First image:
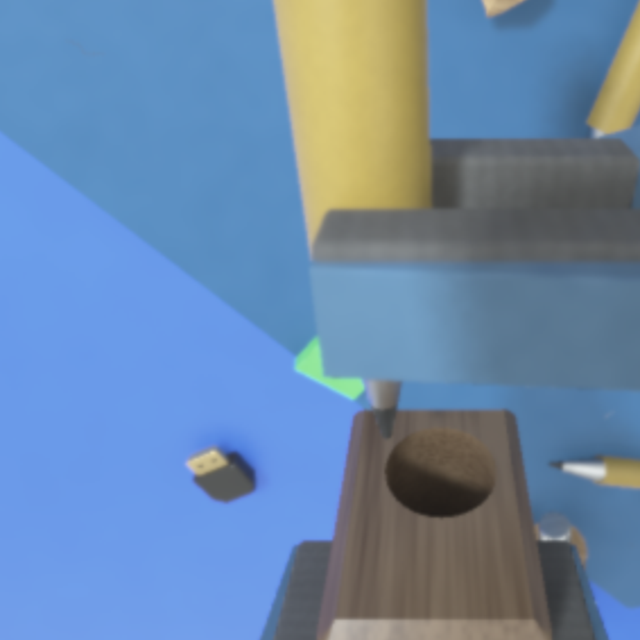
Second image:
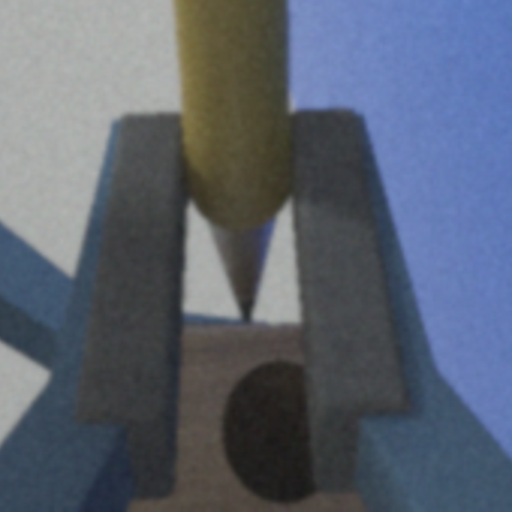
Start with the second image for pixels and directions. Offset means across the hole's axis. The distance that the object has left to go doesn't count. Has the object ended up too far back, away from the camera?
Yes

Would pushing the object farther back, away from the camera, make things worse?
Yes

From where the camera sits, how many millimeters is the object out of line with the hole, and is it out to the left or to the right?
4.5 mm, to the left
